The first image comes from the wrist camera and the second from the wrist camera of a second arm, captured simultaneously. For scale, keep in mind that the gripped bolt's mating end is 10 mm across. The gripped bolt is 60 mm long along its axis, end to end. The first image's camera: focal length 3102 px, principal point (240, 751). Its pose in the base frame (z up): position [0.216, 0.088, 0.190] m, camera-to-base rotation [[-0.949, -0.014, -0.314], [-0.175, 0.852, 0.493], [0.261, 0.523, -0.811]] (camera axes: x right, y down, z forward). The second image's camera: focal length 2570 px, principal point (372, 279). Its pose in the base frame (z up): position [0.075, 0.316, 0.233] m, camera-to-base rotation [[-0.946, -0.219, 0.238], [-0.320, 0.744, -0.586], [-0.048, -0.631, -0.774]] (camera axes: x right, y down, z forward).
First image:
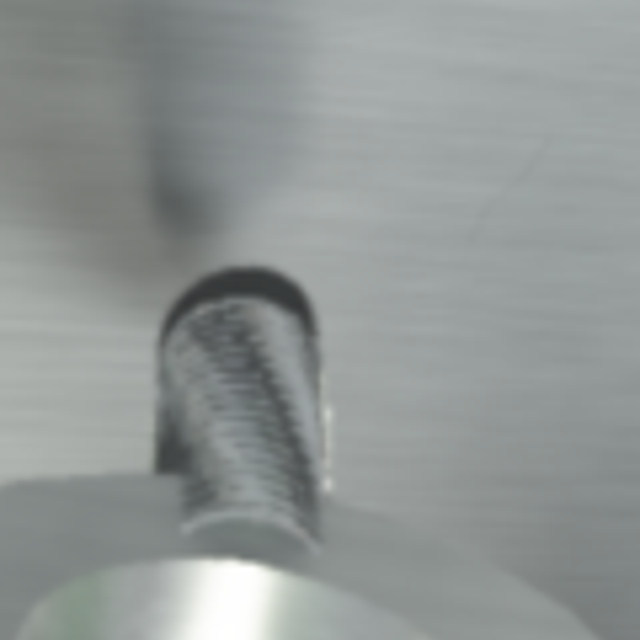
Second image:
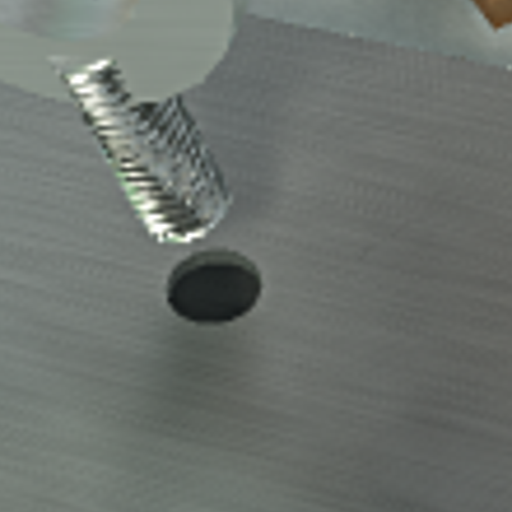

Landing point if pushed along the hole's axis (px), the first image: (201, 308)
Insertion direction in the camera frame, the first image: [-0.26, -0.52, 0.81]
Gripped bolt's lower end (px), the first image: (240, 371)
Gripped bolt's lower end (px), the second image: (188, 210)
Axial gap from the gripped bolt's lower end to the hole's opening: 0.0092 m
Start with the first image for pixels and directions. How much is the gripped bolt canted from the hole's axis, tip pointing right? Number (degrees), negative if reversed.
15
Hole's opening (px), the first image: (238, 343)
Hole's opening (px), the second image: (214, 286)
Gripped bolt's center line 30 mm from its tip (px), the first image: (240, 630)
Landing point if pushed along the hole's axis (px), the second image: (197, 265)
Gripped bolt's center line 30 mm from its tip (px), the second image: (77, 8)
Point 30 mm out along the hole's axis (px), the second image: (184, 93)
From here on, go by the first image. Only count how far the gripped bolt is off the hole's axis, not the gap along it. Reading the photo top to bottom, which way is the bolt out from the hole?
Toward the top
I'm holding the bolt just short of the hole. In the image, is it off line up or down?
up
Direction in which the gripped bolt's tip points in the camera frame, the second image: [0.30, 0.63, 0.71]
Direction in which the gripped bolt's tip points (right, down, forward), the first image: [0.00, -0.54, 0.84]
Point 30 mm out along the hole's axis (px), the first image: (383, 574)
